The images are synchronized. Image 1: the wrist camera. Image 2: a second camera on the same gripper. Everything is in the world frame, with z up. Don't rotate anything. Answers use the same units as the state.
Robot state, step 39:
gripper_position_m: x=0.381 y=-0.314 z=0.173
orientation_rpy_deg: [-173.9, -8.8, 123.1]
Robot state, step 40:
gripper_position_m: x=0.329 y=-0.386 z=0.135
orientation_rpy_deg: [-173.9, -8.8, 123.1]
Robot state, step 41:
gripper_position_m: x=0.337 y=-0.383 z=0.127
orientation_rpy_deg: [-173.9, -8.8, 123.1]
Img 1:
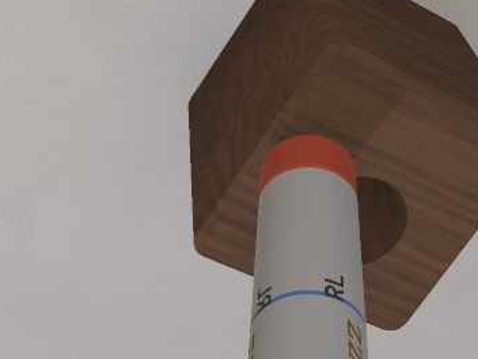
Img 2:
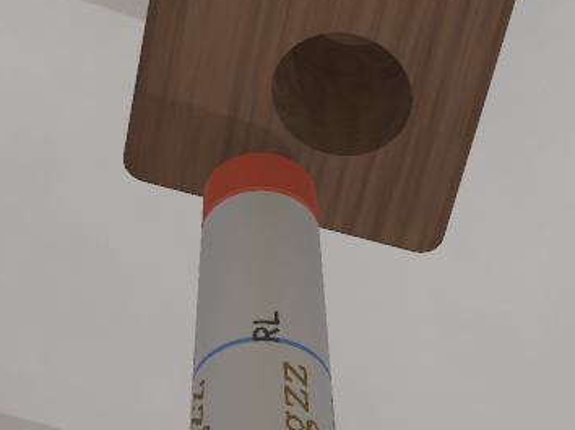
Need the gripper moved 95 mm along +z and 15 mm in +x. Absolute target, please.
x=0.352 y=-0.383 z=0.222

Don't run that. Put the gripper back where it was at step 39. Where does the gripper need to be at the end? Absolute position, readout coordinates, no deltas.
x=0.381 y=-0.314 z=0.173
